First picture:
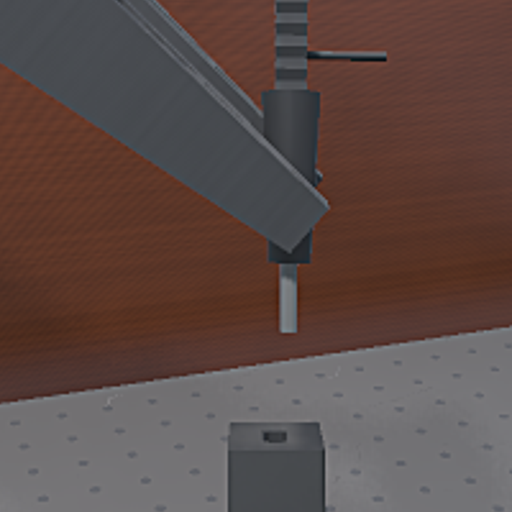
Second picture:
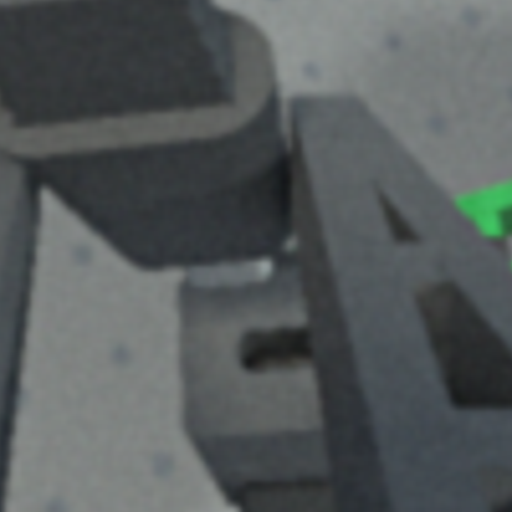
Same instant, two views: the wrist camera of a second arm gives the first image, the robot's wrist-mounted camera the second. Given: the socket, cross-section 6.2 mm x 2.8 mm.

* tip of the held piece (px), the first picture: [288, 330]
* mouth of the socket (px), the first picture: [275, 435]
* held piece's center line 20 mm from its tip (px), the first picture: [290, 165]
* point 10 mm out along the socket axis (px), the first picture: [274, 350]
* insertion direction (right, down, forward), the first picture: [0.01, 1.00, -0.06]
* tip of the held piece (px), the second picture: [230, 269]
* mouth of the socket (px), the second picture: [280, 347]
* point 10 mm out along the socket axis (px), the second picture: [265, 303]
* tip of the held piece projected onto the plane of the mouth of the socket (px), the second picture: [250, 324]
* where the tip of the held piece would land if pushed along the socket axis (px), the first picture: [289, 431]
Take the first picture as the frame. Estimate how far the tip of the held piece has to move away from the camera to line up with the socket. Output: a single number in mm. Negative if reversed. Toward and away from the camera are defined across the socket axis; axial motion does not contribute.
-2.0
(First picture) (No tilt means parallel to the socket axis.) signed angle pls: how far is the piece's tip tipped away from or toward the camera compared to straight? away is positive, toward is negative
-4°
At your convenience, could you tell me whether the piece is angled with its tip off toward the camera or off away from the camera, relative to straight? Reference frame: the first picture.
Toward
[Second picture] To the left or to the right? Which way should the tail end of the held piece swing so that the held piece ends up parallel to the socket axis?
right
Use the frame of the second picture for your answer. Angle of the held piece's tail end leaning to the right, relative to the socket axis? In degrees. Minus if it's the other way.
-4
